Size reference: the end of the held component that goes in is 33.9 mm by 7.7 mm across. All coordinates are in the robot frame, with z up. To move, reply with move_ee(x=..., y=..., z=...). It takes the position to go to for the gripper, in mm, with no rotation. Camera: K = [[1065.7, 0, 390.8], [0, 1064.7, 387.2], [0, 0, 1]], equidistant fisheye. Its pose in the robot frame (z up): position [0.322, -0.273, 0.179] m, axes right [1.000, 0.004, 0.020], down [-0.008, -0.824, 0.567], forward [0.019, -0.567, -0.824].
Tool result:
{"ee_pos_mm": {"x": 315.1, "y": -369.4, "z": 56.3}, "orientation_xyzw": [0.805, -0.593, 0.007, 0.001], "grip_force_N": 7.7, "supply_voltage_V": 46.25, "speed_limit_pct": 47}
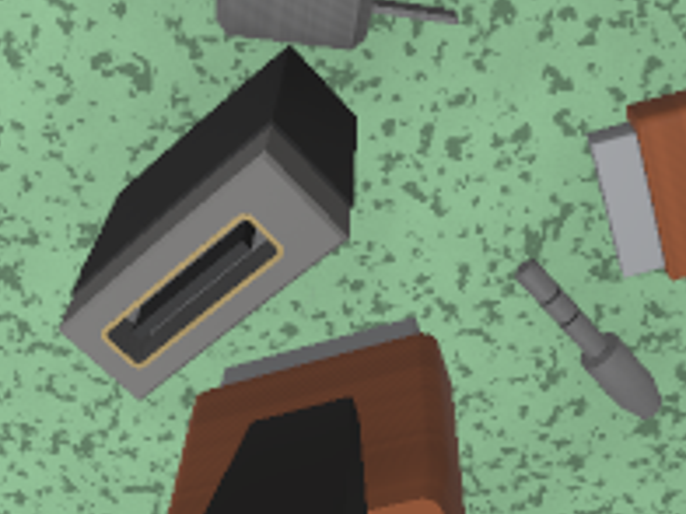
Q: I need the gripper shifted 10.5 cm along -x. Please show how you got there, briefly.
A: Now at {"x": 315.1, "y": -369.4, "z": 56.3}
Move by {"x": -105.0, "y": 0.0, "z": 0.0}
x: 315.1 - 105.0 = 210.1
y: -369.4 + 0.0 = -369.4
z: 56.3 + 0.0 = 56.3
So: move_ee(x=210.1, y=-369.4, z=56.3)

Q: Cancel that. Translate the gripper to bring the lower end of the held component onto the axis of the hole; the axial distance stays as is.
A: move_ee(x=292.0, y=-360.2, z=56.3)

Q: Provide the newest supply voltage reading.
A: 46.25 V
